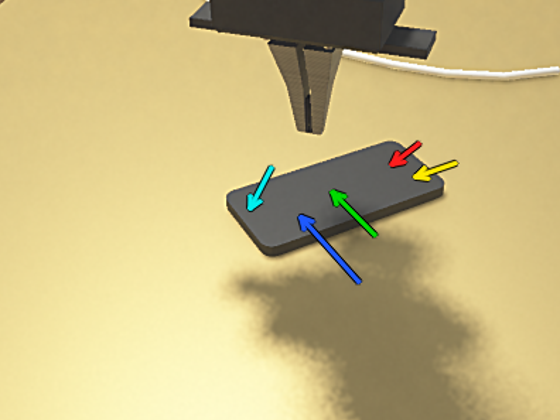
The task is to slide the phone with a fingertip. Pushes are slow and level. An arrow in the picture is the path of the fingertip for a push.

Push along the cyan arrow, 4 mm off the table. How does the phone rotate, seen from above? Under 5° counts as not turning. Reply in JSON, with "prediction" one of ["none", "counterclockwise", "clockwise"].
{"prediction": "counterclockwise"}
